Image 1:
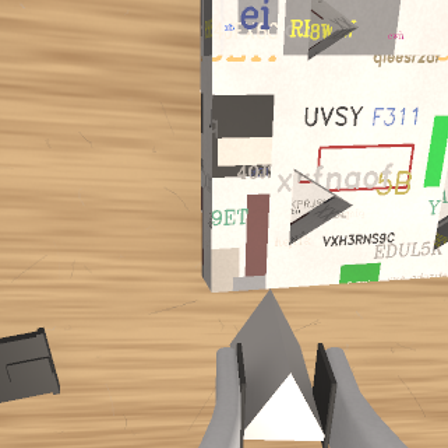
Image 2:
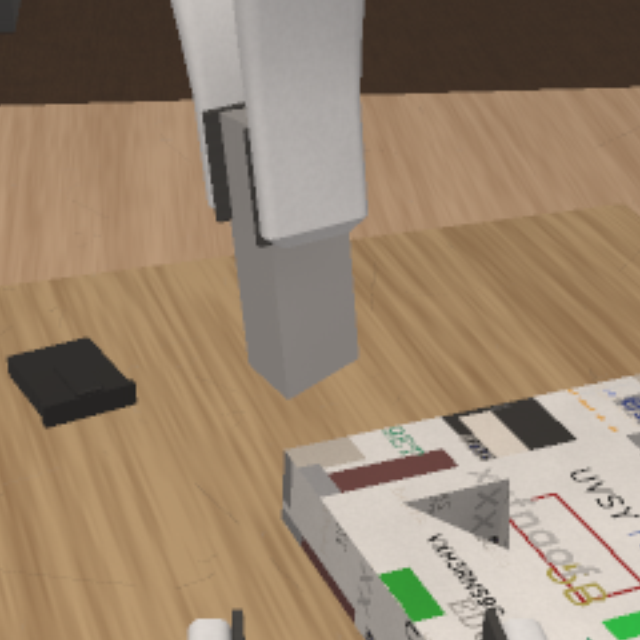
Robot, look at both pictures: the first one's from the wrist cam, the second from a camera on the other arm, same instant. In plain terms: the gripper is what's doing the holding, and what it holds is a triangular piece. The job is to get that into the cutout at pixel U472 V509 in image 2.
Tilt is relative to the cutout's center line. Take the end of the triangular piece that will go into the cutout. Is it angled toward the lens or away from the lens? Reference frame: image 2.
Toward the lens

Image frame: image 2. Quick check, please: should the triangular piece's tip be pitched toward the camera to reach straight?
No

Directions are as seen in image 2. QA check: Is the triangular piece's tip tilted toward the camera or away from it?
The tip is tilted 8° toward the camera.

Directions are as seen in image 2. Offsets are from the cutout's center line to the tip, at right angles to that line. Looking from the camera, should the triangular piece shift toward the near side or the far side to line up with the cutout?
Near side

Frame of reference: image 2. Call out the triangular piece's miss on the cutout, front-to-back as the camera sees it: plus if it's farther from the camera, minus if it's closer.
+3.4 mm

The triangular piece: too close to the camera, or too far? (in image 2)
Too far

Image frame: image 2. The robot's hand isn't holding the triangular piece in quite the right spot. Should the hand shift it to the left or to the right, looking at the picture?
It should shift it to the right.

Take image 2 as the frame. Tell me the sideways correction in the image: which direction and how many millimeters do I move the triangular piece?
Right, 30.4 mm

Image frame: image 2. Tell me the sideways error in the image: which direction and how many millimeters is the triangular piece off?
Left, 30.4 mm

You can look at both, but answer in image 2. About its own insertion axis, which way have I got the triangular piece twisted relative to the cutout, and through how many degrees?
Clockwise, through 32 degrees.

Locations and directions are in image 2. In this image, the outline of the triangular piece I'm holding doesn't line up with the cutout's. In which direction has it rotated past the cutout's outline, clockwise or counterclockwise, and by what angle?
Clockwise, 32°.

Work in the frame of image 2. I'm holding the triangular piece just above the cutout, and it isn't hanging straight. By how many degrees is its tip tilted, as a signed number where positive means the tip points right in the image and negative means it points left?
9°

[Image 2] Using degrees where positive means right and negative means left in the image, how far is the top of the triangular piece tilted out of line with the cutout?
-9°

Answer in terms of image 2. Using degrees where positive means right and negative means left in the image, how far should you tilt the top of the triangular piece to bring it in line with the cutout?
9°
